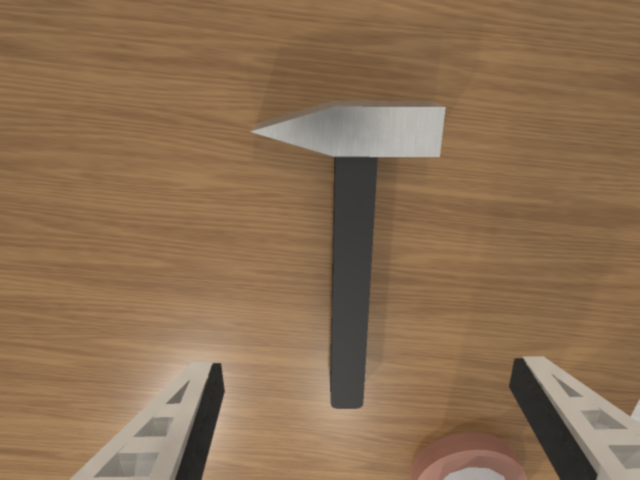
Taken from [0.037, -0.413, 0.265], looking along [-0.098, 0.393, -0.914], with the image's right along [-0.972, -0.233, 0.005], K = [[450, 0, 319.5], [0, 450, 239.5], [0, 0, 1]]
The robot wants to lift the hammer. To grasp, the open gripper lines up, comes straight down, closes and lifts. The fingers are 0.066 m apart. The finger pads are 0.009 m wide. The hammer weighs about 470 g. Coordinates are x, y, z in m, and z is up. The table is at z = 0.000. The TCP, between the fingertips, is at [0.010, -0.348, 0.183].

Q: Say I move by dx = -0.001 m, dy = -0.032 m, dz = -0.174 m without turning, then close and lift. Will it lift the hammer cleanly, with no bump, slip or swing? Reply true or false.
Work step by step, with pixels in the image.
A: Open fingertips: [294, 118] and [413, 116]
Their height above the table: 0.008 m
Way in: a finger hits the hammer at [420, 129].
Answer: false
